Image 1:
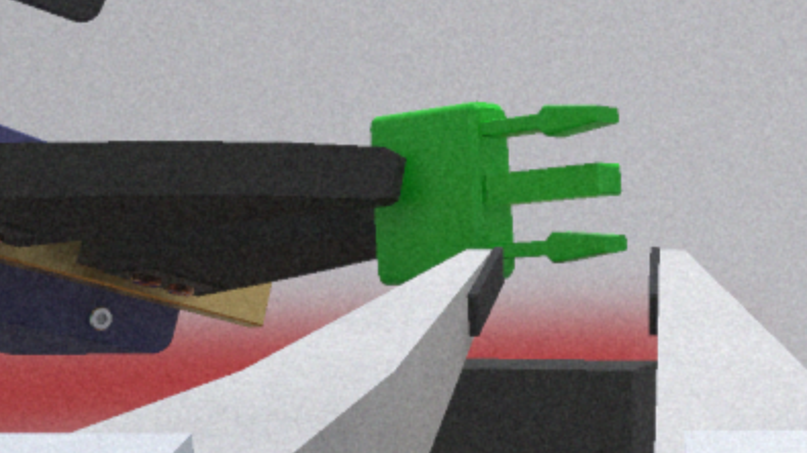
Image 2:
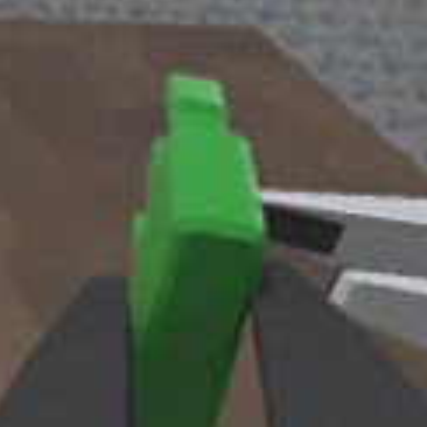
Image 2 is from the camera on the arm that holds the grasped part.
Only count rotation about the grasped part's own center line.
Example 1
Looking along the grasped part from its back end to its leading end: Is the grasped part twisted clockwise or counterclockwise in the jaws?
Clockwise
